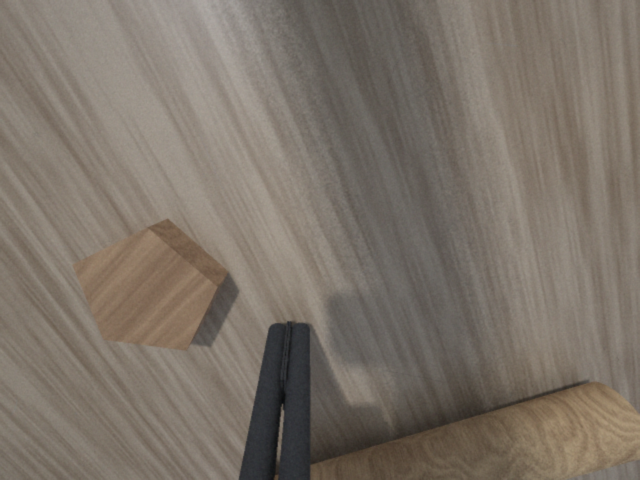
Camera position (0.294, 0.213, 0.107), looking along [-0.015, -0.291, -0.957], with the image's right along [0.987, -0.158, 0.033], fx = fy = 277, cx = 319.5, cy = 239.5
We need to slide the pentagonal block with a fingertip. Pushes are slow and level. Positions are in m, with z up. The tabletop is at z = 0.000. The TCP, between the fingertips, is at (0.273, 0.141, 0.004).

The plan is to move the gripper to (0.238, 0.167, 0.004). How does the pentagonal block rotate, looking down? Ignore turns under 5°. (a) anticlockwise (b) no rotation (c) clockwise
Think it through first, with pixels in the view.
The push goes from (289, 334) to (191, 296).
In the view, it goes mostly left.
The center of mass is at (156, 287). Projected to the push's height, it's at (160, 284).
The push's line passes through the center of mass.
Pushing left, through the center of mass, slides it with almost no turn.
Answer: b
